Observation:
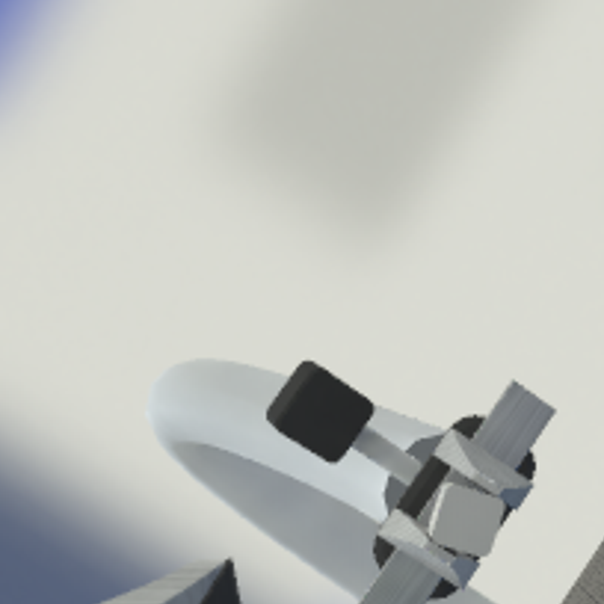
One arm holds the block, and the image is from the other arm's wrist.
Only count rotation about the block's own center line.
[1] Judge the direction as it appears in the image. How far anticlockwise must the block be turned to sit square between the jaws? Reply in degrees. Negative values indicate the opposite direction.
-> -16.6
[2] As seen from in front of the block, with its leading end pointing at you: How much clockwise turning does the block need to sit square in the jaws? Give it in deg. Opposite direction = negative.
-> 16.6
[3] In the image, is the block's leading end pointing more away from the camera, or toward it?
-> toward
